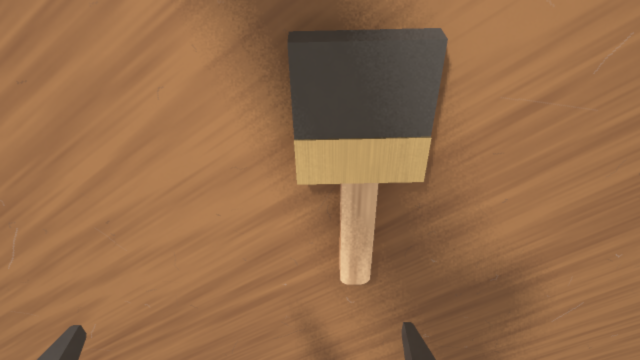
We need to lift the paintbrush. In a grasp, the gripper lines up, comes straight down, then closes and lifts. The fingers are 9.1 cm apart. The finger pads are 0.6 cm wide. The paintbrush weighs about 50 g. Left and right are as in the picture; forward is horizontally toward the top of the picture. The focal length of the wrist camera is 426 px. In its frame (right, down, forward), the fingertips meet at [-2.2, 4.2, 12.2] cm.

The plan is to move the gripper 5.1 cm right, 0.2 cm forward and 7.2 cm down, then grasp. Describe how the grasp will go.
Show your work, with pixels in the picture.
Open fingertips: [279, 168] and [498, 167]
Their height above the table: 3.4 cm
Way in: clear.
Between the pads: nothing. They close 2.1 cm short of it.
Answer: The fingers miss it, and close on air.
